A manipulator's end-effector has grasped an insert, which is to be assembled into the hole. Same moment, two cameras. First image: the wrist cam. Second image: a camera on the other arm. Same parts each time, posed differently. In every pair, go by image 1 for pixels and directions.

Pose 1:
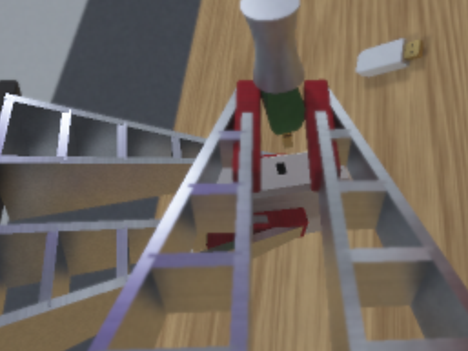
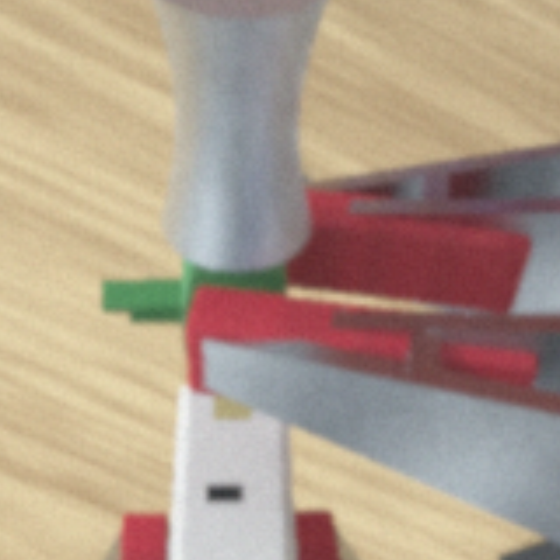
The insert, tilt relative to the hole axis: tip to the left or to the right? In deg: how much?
right, 5.9°

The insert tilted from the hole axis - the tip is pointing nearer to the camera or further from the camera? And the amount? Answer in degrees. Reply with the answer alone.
further, 1.2°

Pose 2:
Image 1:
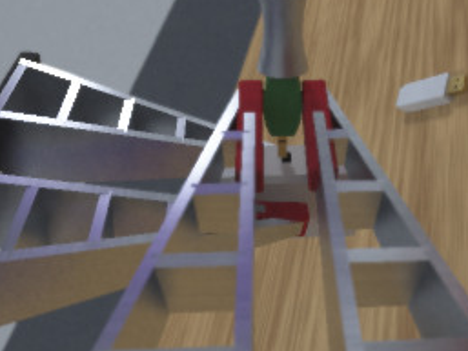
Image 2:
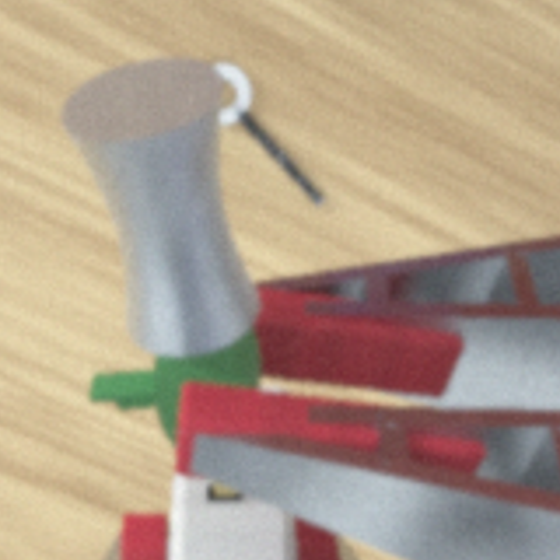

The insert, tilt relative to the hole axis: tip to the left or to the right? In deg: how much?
right, 0.6°

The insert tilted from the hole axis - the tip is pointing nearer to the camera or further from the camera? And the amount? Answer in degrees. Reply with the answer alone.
nearer, 10.0°

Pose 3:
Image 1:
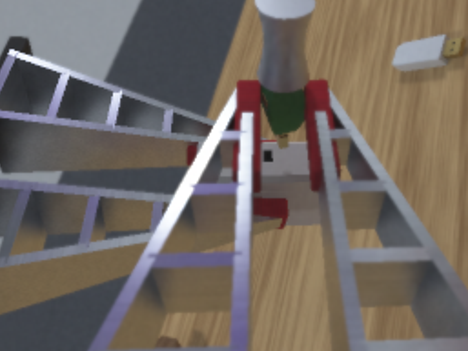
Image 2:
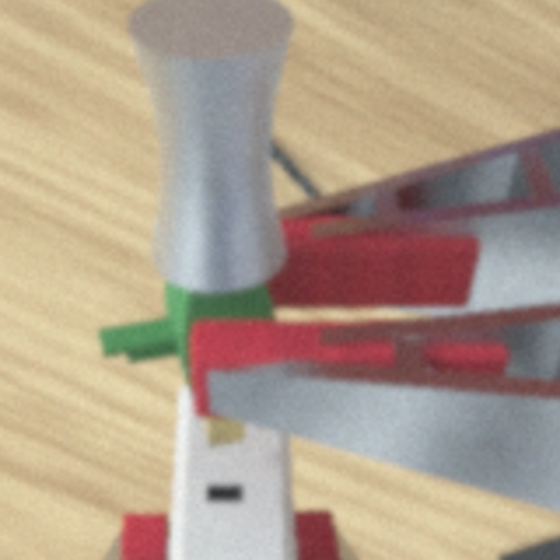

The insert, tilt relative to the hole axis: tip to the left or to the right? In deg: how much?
right, 0.2°

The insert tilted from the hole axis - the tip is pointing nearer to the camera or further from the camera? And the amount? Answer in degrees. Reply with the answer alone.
nearer, 1.7°

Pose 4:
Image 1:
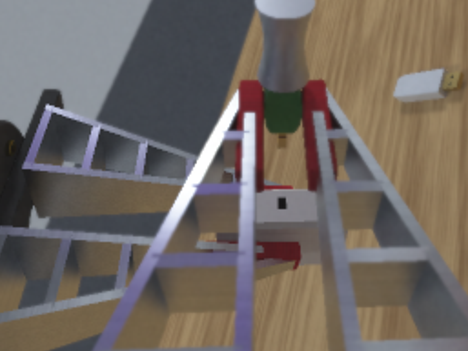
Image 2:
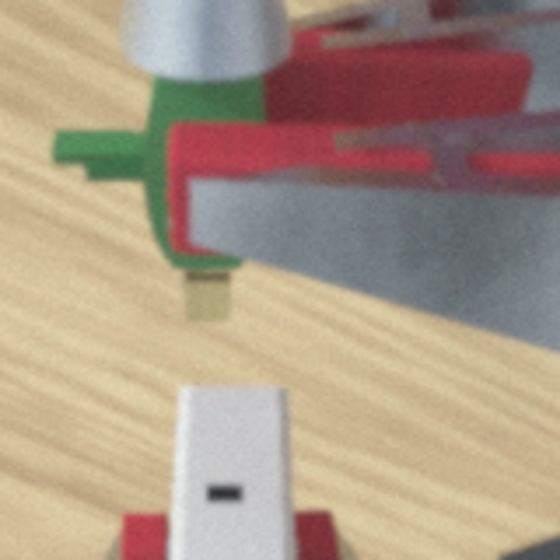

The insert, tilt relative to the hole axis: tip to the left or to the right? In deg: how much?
0.0°

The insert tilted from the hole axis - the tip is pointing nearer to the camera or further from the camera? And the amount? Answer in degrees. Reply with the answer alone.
0.0°

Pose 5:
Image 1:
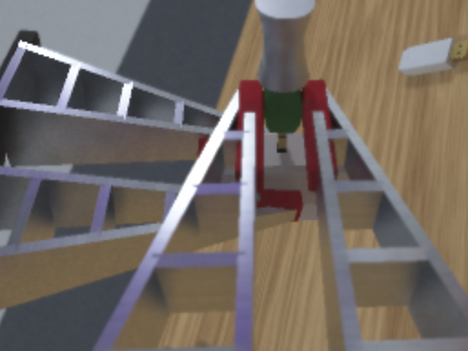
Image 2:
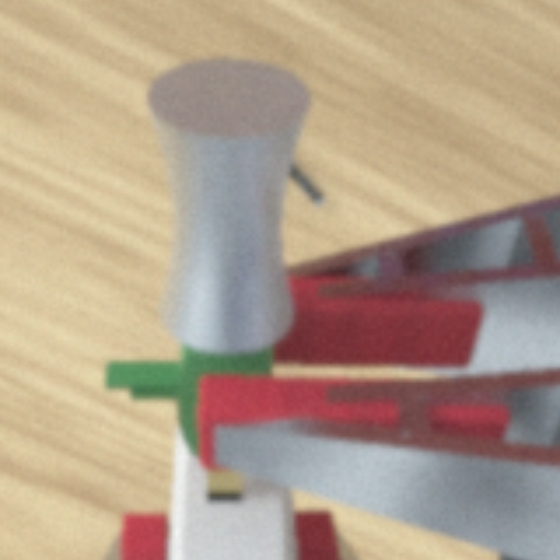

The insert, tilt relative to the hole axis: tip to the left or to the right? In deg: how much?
0.0°

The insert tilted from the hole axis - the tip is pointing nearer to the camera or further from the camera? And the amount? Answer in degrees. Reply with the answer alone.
0.0°
